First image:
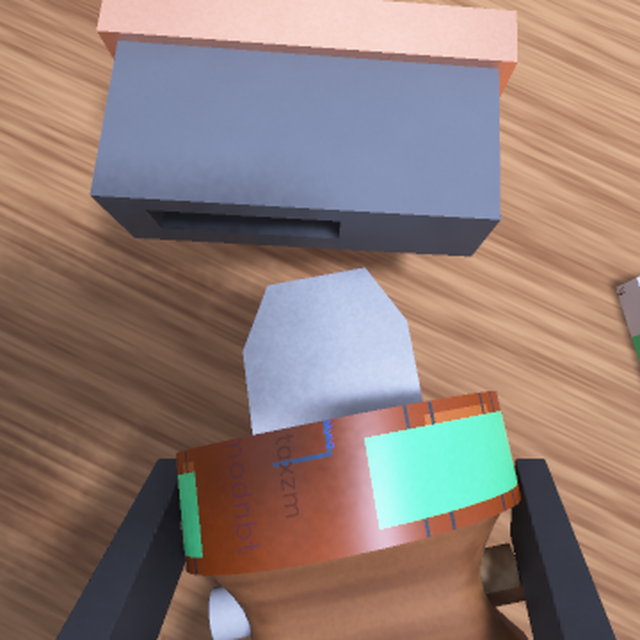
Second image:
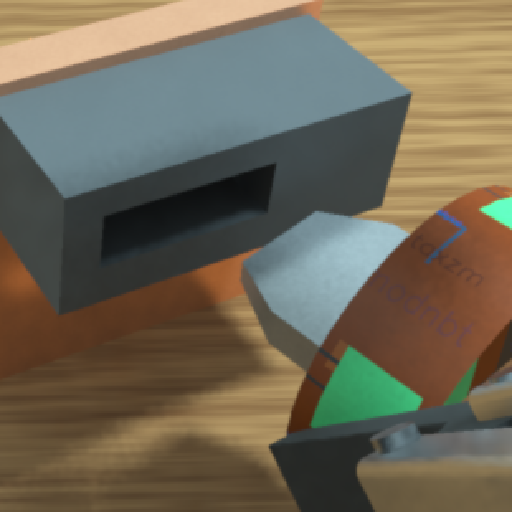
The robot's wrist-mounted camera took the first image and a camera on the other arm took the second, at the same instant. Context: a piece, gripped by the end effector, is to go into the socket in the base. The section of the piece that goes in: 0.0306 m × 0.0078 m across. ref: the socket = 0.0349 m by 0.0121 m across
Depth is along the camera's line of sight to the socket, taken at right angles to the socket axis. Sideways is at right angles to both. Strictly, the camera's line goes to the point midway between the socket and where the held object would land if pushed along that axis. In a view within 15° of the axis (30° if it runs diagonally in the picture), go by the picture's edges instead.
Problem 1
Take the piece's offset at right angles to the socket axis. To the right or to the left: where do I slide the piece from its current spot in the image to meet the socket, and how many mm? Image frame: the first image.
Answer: To the left, 14.1 mm

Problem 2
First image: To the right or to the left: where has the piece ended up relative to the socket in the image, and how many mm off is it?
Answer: To the right, 14.1 mm

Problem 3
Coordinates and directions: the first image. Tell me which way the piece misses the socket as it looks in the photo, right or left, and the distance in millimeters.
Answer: Right, 14.1 millimeters

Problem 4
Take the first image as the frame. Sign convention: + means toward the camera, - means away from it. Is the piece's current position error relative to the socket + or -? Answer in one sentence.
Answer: The error is -.

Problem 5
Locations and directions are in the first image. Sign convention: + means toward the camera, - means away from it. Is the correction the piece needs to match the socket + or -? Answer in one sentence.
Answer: The correction is +.

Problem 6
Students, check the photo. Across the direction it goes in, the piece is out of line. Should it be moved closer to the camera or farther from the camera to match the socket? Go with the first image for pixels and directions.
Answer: Closer

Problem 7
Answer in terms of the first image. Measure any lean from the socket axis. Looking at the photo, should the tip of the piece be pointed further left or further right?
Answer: It should be pointed further right.

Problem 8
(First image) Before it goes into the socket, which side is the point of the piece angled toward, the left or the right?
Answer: It's angled toward the left.

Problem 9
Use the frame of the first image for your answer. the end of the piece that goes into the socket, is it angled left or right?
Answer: left

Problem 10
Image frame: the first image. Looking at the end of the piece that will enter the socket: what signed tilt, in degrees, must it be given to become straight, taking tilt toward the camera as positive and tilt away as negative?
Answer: 2°

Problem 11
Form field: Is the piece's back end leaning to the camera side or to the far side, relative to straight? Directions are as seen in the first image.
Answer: The back end leans 2° to the camera side.

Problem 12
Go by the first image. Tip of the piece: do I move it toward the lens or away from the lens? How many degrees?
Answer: Toward the lens, 2°
